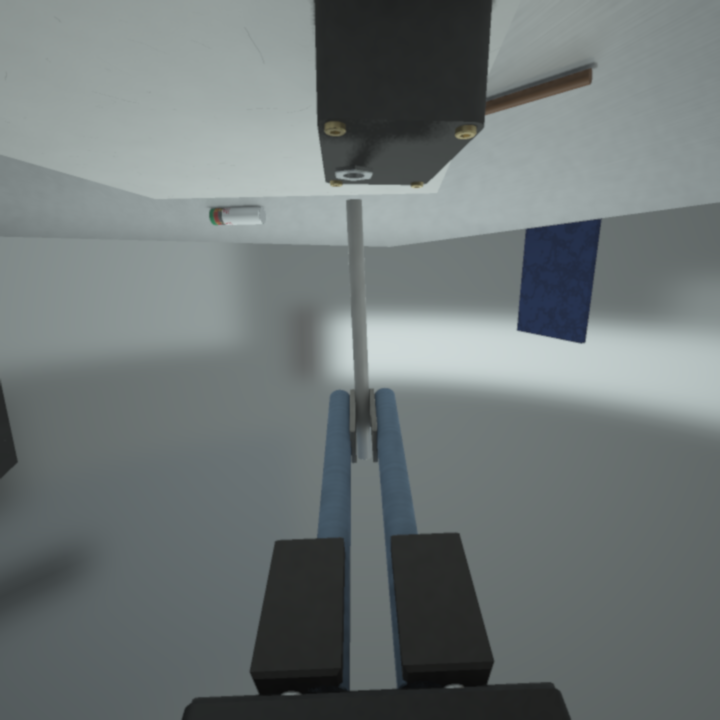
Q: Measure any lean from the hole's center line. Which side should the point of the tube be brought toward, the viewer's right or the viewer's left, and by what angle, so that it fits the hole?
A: The viewer's right, 2.4°
